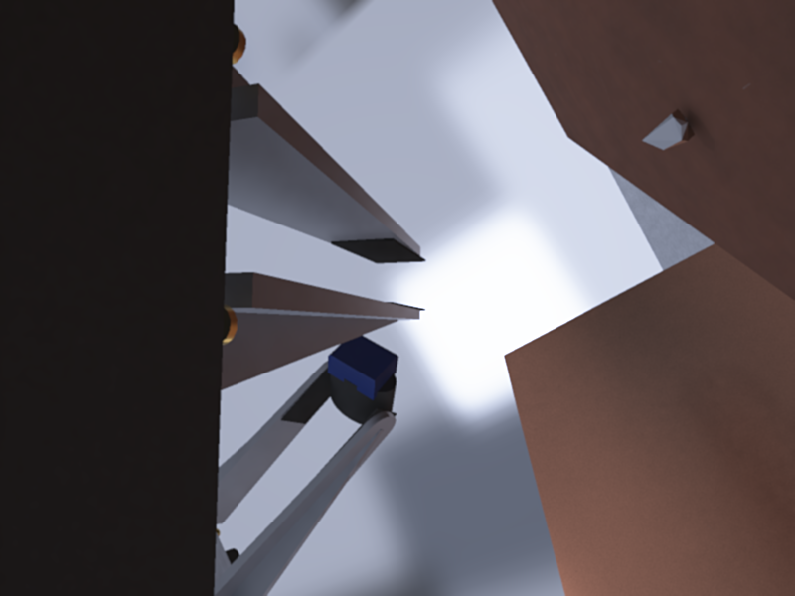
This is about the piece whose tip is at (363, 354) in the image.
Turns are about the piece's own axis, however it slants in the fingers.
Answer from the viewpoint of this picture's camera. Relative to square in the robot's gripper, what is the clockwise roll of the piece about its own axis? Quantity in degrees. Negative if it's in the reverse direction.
-20
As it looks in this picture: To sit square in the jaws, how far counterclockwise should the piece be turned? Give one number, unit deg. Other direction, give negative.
-20
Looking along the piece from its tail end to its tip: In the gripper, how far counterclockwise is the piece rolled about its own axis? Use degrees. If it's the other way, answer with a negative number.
-20
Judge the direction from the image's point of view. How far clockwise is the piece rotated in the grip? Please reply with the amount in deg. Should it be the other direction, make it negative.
-20
